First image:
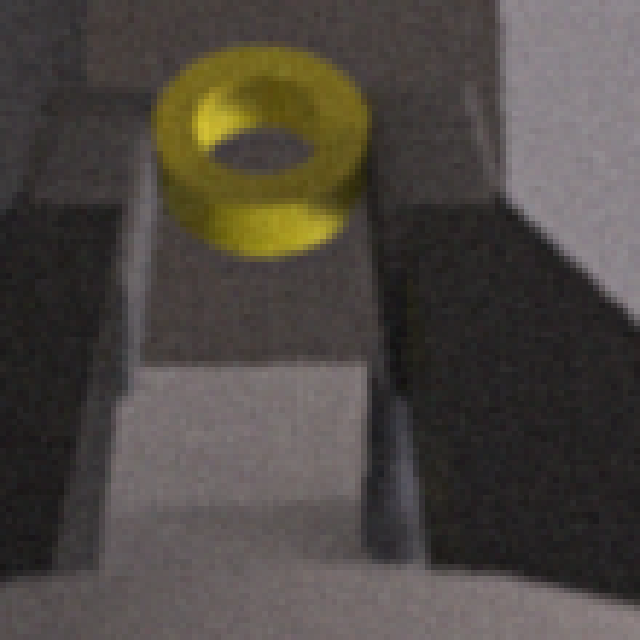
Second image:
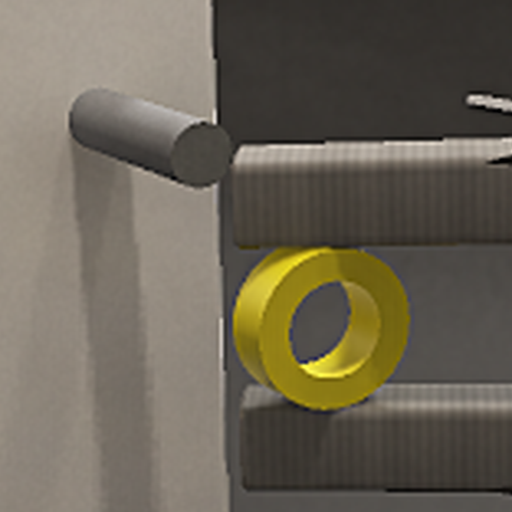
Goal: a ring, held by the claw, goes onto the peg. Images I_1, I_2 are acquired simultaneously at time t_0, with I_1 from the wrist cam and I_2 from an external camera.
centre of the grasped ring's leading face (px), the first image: [261, 174]
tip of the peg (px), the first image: [410, 361]
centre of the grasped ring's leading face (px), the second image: [306, 316]
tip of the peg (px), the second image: [201, 155]
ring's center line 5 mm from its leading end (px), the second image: [330, 327]
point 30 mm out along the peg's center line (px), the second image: [339, 203]
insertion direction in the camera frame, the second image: [-0.24, -0.21, 0.95]
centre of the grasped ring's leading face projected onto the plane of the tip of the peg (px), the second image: [198, 269]
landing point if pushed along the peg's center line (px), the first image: [261, 353]

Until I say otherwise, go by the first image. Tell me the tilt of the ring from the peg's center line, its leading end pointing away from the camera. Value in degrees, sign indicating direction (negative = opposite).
-1

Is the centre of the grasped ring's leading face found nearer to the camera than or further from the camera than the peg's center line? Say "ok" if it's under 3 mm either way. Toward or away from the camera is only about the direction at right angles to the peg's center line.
ok

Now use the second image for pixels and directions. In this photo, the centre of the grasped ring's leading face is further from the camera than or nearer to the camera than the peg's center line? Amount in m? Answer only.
0.0052 m further

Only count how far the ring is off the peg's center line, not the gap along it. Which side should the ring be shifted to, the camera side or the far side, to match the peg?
The camera side, 5.2 mm.
